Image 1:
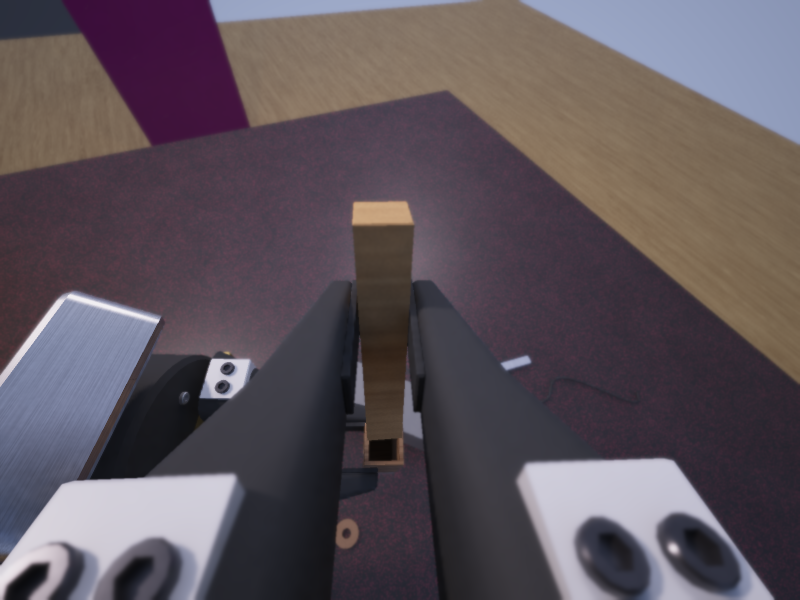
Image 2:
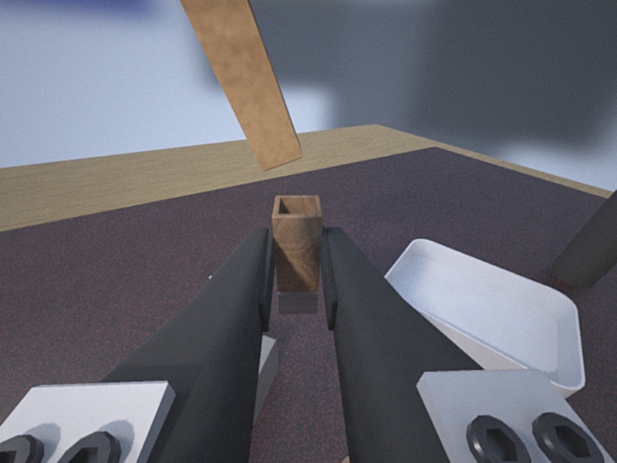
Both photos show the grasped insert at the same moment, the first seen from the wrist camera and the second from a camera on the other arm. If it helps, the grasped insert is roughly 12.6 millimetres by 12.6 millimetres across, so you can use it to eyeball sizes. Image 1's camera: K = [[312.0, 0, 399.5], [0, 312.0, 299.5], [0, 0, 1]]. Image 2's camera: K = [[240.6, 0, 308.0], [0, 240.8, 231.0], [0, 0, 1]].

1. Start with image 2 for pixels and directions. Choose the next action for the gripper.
Swing the grasped insert's back end 20° right and 4° away from the camera, pivoting on its tip. Twist it 3° clockwise, as seen from its back end. Move the grasped insert 4.6 mm right and 1.4 mm away from the camera. Then push it straight in.
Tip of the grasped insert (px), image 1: (383, 423)
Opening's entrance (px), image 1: (384, 443)
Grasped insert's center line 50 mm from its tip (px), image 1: (383, 327)
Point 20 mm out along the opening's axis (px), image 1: (388, 435)
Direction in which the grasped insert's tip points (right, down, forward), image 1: [-0.03, 0.79, 0.61]
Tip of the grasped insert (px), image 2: (282, 157)
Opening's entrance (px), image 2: (297, 205)
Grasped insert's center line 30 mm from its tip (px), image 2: (234, 41)
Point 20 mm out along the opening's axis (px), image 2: (297, 147)
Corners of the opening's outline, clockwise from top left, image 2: (280, 197), (314, 197), (316, 213), (278, 214)
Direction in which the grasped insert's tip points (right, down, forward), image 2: [0.32, 0.74, 0.59]
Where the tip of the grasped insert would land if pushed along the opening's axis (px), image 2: (284, 207)
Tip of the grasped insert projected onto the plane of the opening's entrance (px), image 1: (380, 432)
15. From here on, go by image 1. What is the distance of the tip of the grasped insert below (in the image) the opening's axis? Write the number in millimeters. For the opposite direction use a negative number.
-4.5
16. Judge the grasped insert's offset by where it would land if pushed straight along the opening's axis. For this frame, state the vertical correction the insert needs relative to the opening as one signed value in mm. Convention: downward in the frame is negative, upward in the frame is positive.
-4.5 mm
